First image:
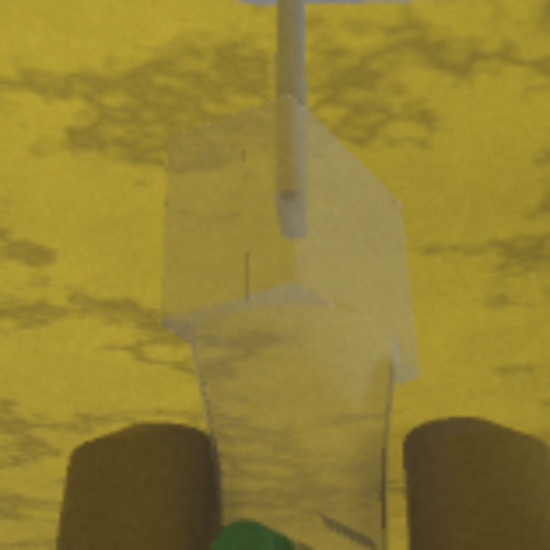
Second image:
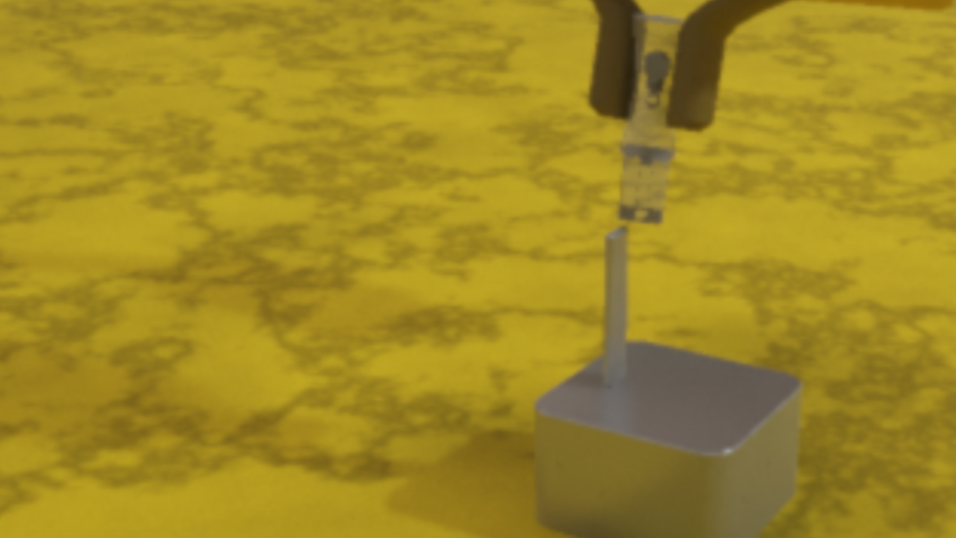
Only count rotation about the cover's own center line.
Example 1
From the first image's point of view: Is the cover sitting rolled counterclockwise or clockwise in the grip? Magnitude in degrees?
counterclockwise, 27°
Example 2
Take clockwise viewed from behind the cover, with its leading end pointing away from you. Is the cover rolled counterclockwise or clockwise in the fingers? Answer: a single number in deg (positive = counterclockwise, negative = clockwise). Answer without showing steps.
27
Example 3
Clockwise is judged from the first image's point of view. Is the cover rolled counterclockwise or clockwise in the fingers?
counterclockwise
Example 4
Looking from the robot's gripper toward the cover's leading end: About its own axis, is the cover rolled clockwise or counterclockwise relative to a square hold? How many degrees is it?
counterclockwise, 27°
